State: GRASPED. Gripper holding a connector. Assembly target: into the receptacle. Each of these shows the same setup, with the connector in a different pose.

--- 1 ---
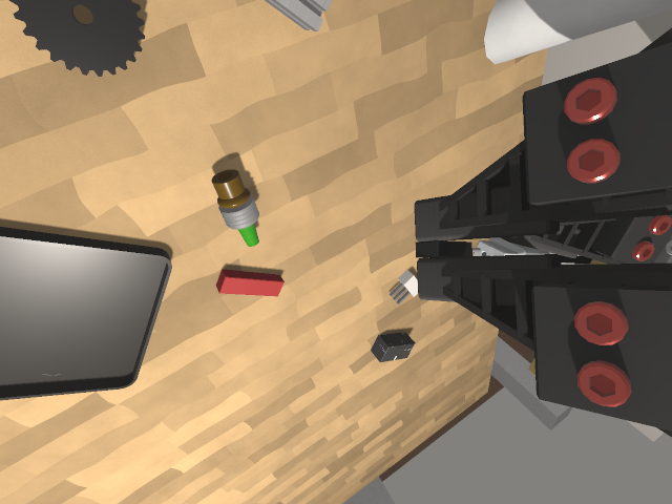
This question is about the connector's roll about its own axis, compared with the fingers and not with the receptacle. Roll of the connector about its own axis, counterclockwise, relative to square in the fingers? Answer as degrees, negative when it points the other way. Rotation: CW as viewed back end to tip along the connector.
0
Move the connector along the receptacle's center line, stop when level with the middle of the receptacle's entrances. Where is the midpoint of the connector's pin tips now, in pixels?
(490, 250)
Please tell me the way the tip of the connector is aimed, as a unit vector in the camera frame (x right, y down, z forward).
[0.78, 0.01, 0.63]

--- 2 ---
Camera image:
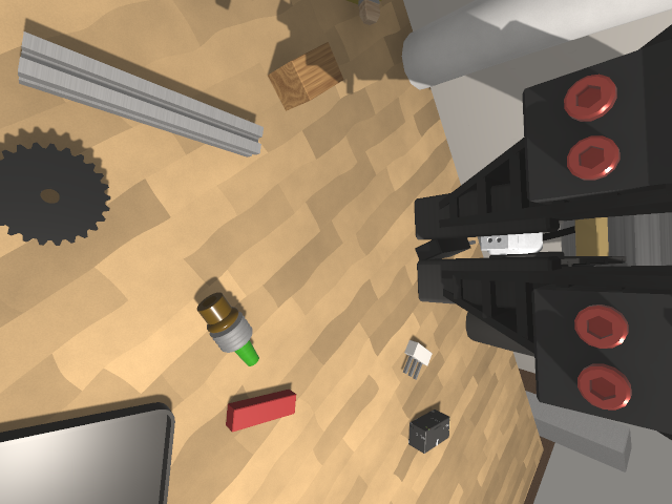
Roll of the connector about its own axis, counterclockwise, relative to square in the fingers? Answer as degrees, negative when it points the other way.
19
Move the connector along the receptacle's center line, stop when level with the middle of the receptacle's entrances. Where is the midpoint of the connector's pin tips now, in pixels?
(494, 243)
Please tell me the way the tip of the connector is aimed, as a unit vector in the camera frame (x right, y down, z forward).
[0.72, -0.09, 0.69]

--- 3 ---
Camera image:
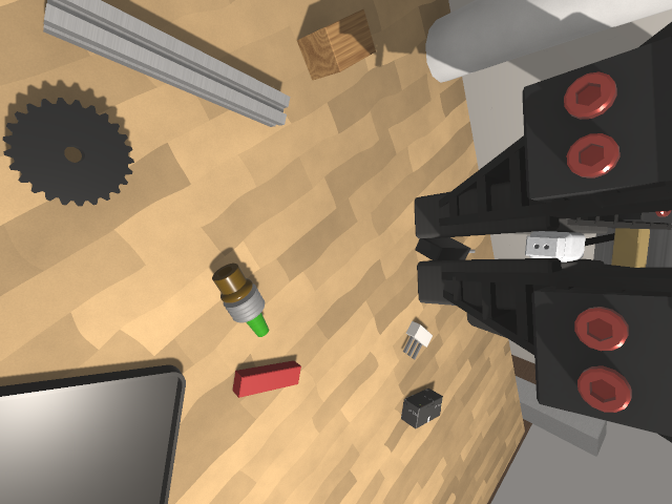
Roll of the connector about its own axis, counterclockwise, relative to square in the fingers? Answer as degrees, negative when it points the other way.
-29
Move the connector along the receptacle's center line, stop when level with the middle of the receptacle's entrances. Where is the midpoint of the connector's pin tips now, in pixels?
(504, 247)
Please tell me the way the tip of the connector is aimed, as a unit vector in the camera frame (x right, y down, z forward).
[0.72, -0.01, 0.70]

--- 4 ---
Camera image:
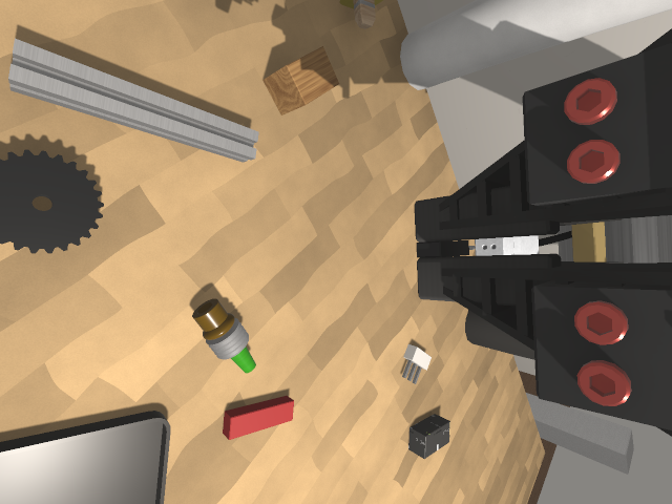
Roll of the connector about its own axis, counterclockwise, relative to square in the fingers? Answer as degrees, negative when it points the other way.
0
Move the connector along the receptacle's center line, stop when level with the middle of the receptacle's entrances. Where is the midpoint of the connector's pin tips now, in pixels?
(489, 247)
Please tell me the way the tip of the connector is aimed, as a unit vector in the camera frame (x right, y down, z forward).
[0.71, -0.03, 0.70]

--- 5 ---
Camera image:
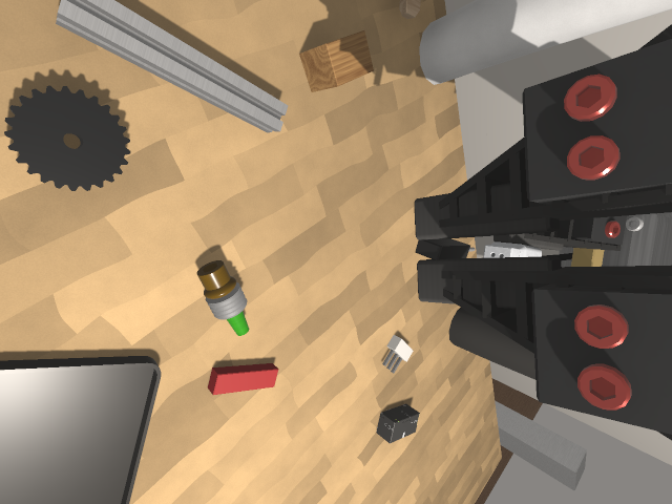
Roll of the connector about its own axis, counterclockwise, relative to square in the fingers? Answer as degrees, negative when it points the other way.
-21
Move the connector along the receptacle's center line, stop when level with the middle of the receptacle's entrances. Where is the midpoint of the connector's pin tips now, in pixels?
(502, 252)
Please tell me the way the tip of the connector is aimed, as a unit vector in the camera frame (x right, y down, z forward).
[0.71, -0.03, 0.70]
